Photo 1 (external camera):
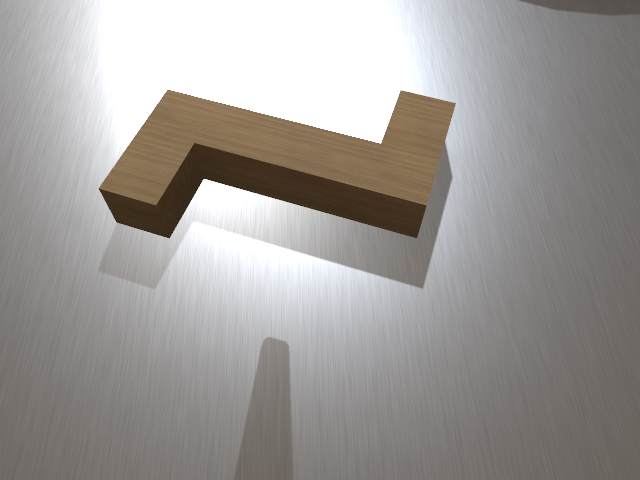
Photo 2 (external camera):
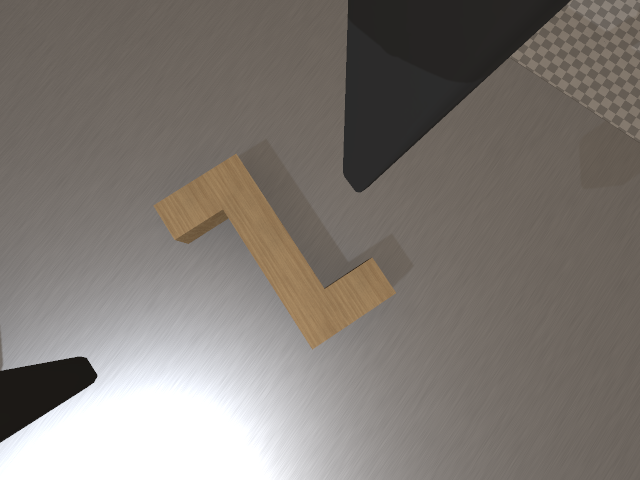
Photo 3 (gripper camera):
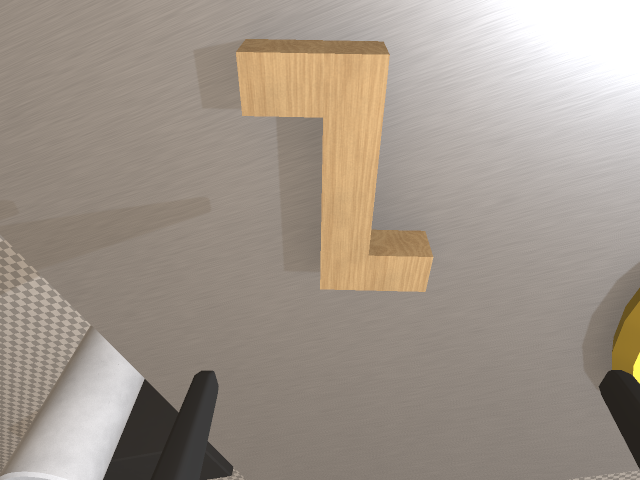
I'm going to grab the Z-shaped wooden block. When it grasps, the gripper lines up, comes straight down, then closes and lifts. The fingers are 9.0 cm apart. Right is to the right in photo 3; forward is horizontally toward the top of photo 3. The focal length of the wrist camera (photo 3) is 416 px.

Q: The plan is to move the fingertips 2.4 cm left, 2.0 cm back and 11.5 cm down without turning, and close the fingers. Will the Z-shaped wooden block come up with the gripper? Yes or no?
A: Yes

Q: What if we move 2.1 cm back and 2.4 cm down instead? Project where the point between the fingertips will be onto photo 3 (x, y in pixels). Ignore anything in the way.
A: [386, 352]
